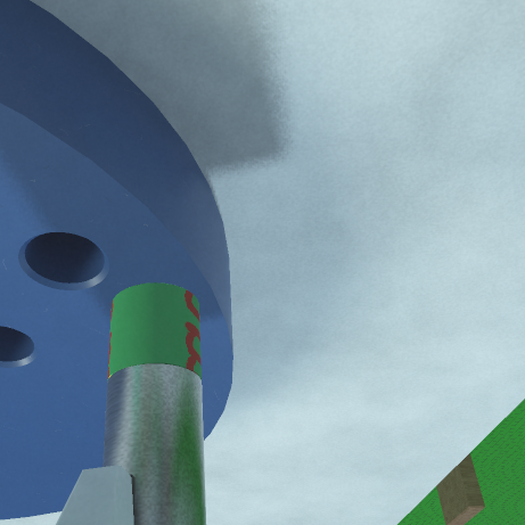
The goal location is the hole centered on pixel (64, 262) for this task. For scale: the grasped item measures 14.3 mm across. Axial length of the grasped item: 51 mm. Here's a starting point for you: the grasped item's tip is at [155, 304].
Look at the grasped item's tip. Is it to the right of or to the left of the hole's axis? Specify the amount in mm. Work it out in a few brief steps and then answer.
Tip at [155, 304], hole at [64, 262]
Gap along the axis ≈ 20.2 mm
Pushed straight in, it lands at [160, 216]
Its miss has a component of 89.7 px right
Scale that way ≈ 5.29 px/mm
Offset = 89.7 / 5.29 = 17.0 mm
Final answer: 17.0 mm right
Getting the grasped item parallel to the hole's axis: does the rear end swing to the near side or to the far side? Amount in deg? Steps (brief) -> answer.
If it were straight, the grasped item would be seen about 53° from end-on
It's seen about 59° from end-on
Its rear end leans 59 - 53 = 6° to the far side, so its tip points to the near side
Final answer: 6° to the near side
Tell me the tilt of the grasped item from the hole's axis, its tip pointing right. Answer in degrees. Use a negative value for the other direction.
-3
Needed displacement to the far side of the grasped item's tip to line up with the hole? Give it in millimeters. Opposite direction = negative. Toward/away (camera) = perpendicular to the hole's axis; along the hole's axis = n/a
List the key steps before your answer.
Tip at [155, 304], hole at [64, 262]
Gap along the axis ≈ 20.2 mm
Pushed straight in, it lands at [160, 216]
Its miss has a component of 57.2 px to the near side
Scale that way ≈ 3.49 px/mm
Offset = 57.2 / 3.49 = 16.4 mm
Final answer: 16.4
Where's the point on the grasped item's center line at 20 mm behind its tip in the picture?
[154, 422]
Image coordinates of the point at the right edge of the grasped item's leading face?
[198, 307]
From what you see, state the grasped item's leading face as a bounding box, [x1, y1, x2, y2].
[111, 281, 199, 325]
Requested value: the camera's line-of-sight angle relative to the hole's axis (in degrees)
51
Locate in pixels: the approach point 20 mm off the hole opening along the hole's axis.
[49, 348]
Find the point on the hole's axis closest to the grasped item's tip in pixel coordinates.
[49, 349]
